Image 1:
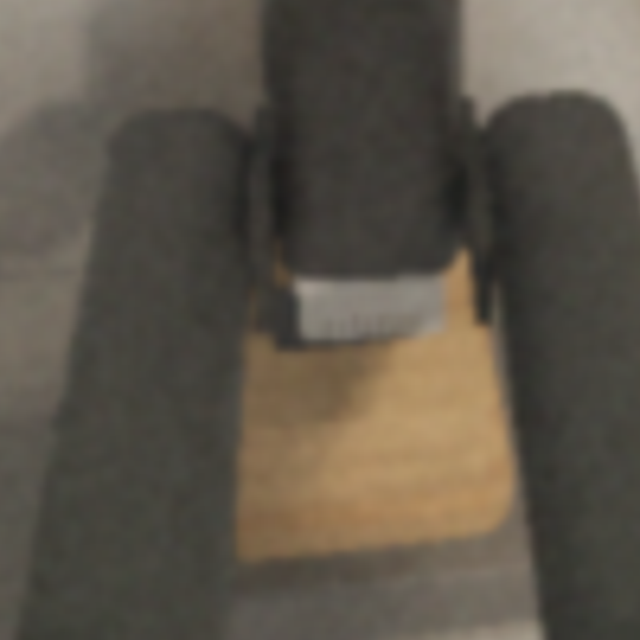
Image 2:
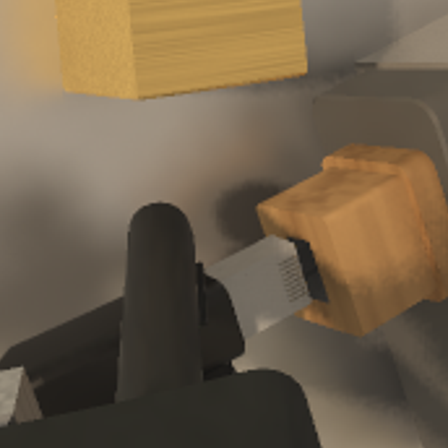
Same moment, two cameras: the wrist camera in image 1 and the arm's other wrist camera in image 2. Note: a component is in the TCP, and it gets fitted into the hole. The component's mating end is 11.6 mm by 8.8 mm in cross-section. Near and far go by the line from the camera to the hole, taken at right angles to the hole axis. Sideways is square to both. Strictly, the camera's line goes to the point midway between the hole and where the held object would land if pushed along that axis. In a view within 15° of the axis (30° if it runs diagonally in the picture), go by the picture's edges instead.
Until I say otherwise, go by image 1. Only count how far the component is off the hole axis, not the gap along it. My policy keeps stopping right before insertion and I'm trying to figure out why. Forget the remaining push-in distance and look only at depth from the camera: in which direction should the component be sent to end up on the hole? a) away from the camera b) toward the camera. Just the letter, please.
a
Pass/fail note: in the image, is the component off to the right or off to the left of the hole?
Off to the right
